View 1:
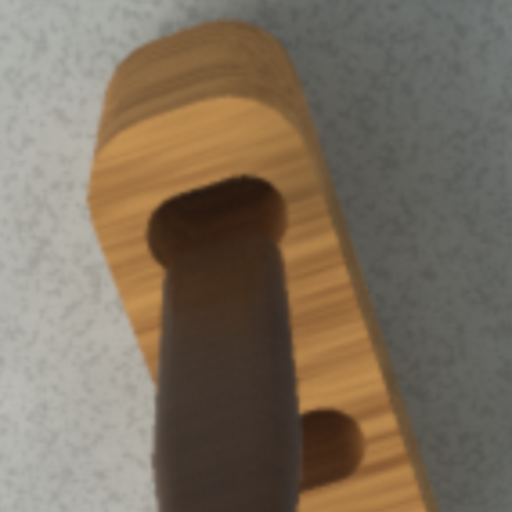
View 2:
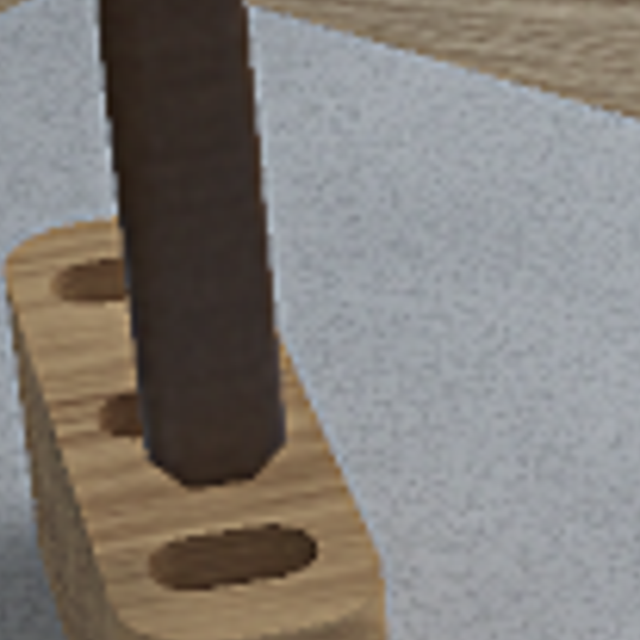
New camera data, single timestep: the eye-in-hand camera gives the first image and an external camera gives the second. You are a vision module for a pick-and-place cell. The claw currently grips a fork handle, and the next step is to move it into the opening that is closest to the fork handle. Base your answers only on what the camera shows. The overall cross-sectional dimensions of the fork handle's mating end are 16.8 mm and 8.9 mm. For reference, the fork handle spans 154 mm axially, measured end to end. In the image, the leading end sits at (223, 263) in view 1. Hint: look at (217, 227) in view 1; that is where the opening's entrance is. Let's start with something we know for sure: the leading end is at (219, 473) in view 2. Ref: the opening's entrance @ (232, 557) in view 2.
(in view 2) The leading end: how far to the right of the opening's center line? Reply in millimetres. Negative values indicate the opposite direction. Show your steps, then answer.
Leading end at (219, 473), opening at (232, 557)
Gap along the axis ≈ 10.7 mm
Pushed straight in, it lands at (226, 550)
Its miss has a component of 4.6 px to the left
Scale that way ≈ 8.49 px/mm
Offset = 4.6 / 8.49 = 0.5 mm
So: -0.5

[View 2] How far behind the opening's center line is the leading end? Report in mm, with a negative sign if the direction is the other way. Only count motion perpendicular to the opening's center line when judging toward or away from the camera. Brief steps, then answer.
View 2: leading end at (219, 473), opening at (232, 557)
View 1: leading end at (223, 263), opening at (217, 227)
Let g be the gap along the axis, d the offset away from view 2's camera, and s the offset to the right in view 2
s ≈ -0.5 mm
In view 2 it looks 9.9 mm out along the axis: 0.85 g + 0.53 d = 9.9
In view 1 it looks 5.0 mm out along the axis: 0.33 g + 0.93 d + 0.17 s = 5.0
Solving: g = 10.6 mm, d = 1.7 mm
So: 1.7
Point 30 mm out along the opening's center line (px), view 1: (217, 306)
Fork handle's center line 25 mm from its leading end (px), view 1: (224, 334)
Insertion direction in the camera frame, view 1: [-0.01, -0.45, 0.89]
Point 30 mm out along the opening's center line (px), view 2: (210, 336)
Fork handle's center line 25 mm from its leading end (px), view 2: (200, 287)
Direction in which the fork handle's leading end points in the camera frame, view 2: [0.12, 0.87, 0.48]
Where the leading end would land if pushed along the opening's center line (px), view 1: (223, 237)
